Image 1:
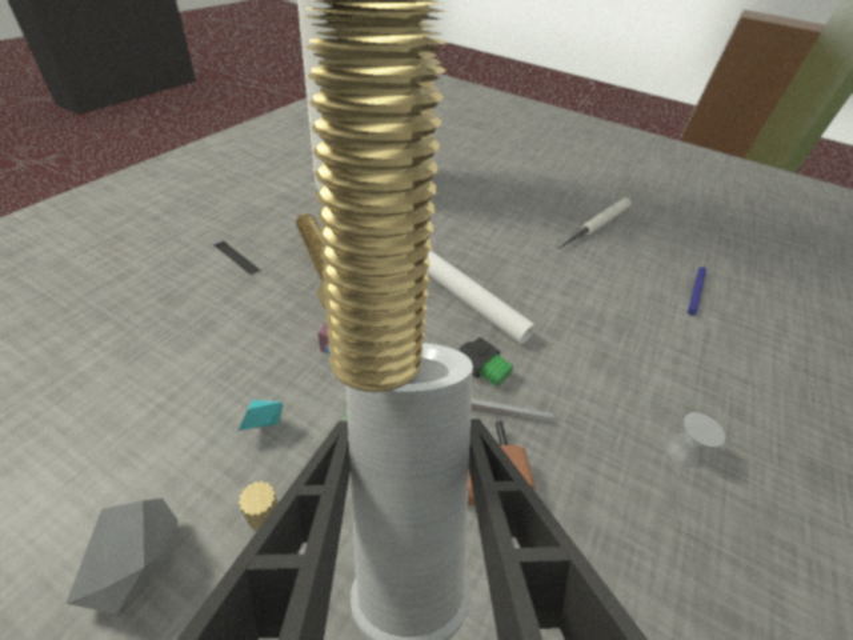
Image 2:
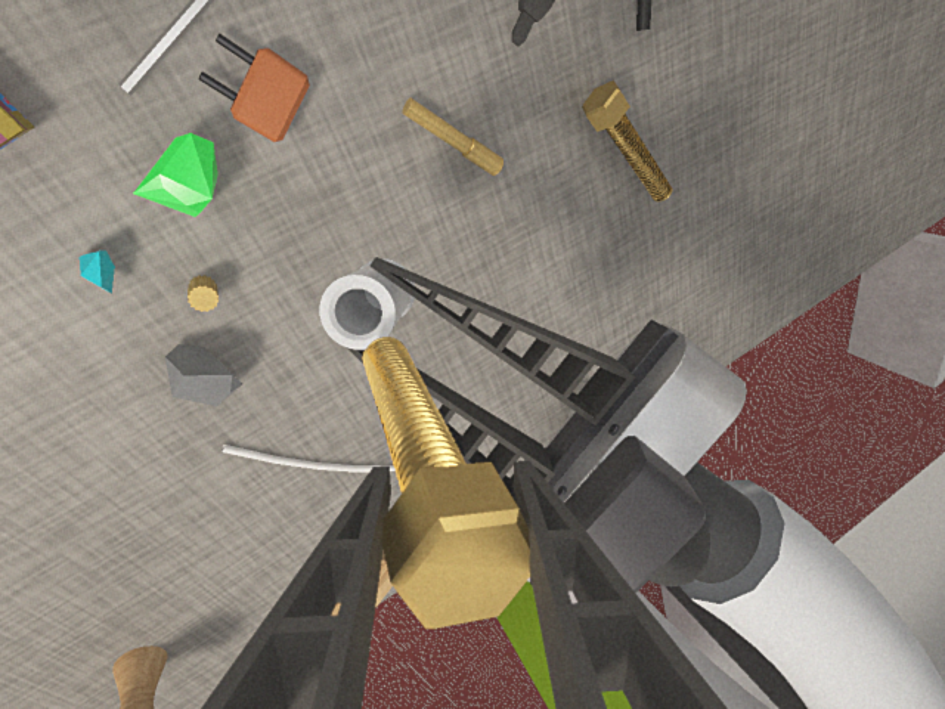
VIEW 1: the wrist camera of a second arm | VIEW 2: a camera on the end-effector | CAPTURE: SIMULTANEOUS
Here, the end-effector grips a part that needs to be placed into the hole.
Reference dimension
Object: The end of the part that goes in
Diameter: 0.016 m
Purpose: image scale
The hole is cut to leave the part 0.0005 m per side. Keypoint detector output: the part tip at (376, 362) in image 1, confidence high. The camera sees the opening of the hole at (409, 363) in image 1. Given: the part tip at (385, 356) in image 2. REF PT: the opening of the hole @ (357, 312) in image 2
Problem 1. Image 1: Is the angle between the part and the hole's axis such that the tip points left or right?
left
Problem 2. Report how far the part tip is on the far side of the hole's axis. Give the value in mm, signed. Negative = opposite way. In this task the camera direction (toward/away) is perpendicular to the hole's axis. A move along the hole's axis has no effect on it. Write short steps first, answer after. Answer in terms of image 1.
Image 1: tip at (376, 362), hole at (409, 363)
Image 2: tip at (385, 356), hole at (357, 312)
Let g be the gap along the axis, d the offset away from image 1's camera, and s the offset to the right in image 1
s ≈ -6.2 mm
In image 1 it looks 0.2 mm out along the axis: 0.93 g + 0.38 d + 0.01 s = 0.2
In image 2 it looks 17.7 mm across the axis (down is positive): -0.95 d - 0.3 s = 17.7
Solving: g = 7.1 mm, d = -16.7 mm
Final answer: -16.7
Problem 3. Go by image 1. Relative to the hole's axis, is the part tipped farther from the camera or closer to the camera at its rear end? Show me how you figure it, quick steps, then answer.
If it were straight, the part would be seen about 68° from end-on
It's seen about 49° from end-on
Its rear end leans 68 - 49 = 19° closer to the camera, so its tip points farther from the camera
Final answer: closer
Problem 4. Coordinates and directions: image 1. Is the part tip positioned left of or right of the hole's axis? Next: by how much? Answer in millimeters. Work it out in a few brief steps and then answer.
Tip at (376, 362), hole at (409, 363)
Gap along the axis ≈ 7.1 mm
Pushed straight in, it lands at (377, 399)
Its miss has a component of 31.7 px left
Scale that way ≈ 5.13 px/mm
Offset = 31.7 / 5.13 = 6.2 mm
Final answer: left, 6.2 mm
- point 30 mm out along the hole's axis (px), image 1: (408, 220)
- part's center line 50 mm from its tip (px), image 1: (377, 12)
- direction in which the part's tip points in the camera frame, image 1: [-0.06, 0.82, 0.58]
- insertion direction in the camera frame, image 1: [0.00, 0.96, 0.29]
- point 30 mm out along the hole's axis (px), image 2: (337, 330)
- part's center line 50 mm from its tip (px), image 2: (414, 429)
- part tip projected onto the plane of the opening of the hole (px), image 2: (388, 351)
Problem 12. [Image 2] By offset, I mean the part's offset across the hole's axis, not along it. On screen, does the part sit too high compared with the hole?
No
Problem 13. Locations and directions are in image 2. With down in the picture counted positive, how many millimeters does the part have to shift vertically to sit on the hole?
-14.3 mm
